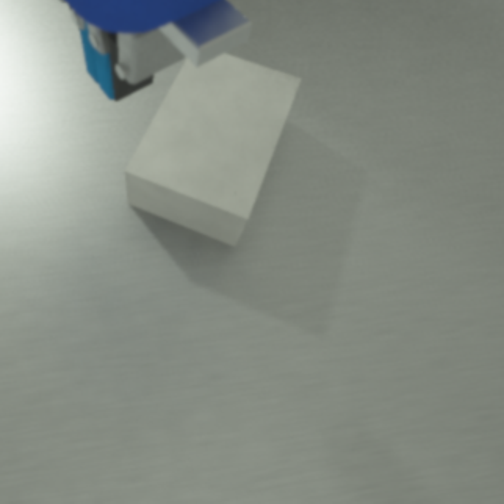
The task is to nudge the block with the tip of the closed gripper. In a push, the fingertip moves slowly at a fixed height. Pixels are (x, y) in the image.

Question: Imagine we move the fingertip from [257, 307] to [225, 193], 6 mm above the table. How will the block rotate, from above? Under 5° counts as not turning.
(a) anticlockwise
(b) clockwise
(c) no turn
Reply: c
